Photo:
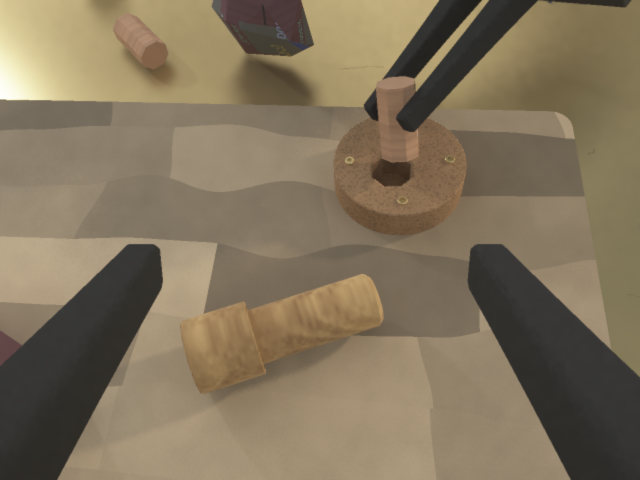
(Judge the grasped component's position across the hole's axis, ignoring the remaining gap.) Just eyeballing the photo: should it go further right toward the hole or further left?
It should go further left.

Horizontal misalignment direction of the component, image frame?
right

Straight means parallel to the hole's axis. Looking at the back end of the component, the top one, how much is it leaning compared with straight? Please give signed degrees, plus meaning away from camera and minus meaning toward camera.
+25.9°

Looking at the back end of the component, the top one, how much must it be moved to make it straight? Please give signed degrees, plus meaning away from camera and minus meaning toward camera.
-25.9°

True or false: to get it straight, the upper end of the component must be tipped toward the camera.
True

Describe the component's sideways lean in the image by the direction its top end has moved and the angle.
Left, 7.7°

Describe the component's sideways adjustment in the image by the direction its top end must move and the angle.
Right, 7.7°

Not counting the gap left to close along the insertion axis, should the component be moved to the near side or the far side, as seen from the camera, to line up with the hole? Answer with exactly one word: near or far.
near

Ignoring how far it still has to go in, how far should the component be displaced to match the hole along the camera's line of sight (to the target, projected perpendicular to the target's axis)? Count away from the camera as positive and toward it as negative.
-1.8 mm
